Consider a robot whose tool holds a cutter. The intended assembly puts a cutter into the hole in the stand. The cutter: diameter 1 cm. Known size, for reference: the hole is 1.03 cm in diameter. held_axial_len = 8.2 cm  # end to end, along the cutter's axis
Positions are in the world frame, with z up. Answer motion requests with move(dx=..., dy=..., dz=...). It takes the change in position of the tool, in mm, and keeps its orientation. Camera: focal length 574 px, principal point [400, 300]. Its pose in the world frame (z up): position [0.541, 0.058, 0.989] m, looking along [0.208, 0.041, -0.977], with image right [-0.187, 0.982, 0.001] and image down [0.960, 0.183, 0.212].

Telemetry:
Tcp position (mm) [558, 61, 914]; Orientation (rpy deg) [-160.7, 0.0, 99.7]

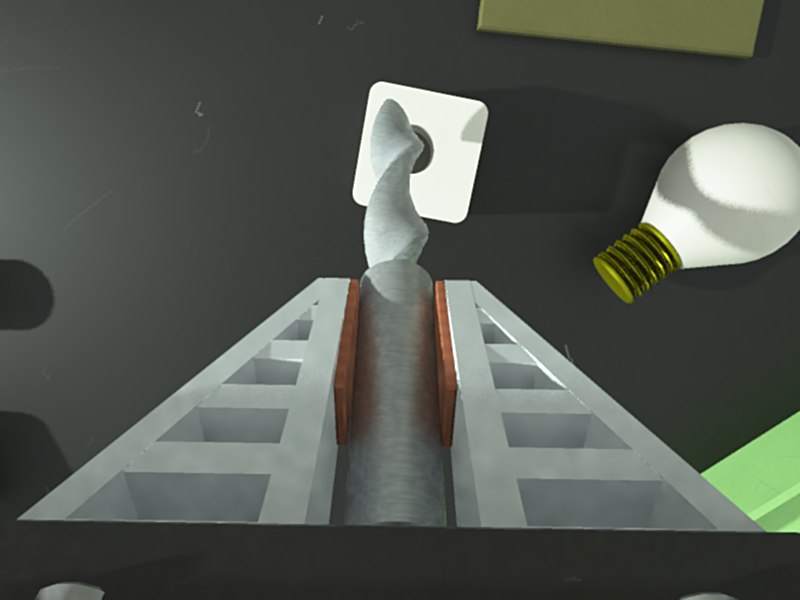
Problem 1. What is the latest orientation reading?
[-160.7, 0.0, 99.7]
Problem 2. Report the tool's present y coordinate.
61
